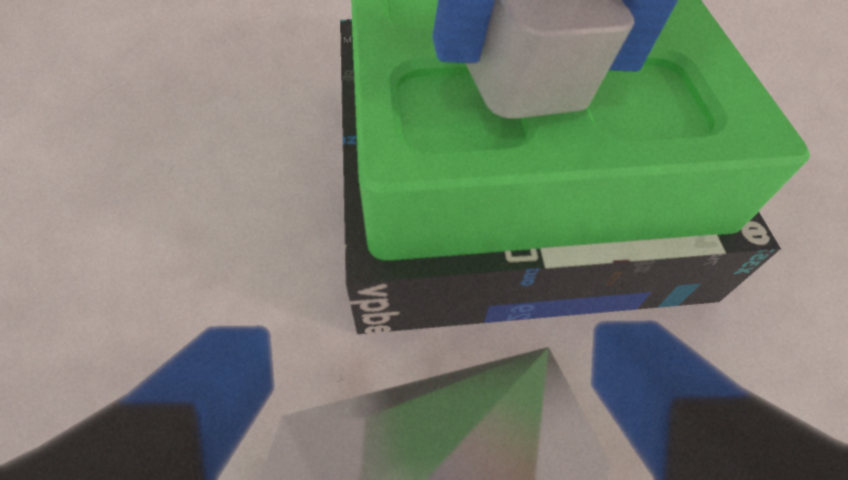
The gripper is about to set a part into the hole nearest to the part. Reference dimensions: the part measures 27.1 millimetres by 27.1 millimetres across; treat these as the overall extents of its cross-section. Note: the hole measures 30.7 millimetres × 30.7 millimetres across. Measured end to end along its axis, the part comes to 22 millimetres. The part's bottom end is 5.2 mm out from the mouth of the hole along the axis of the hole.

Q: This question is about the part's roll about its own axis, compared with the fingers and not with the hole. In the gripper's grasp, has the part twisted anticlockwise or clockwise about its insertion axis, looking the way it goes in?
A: Anticlockwise

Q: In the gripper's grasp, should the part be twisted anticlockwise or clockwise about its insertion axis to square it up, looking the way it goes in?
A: Clockwise

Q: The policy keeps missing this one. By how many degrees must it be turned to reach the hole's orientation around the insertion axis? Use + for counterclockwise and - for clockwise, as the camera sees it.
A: -11.0°

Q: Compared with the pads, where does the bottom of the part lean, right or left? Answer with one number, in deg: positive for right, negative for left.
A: 0.0

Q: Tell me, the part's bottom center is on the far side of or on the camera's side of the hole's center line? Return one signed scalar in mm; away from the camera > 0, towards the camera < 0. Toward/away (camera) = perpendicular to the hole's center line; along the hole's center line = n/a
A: 5.5

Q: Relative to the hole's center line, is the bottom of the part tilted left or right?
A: Left

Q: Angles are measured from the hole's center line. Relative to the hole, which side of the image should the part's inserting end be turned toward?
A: Right
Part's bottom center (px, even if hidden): [524, 77]
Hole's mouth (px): [461, 100]
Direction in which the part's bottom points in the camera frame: [-0.14, 0.53, 0.83]
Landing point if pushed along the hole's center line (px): [520, 93]
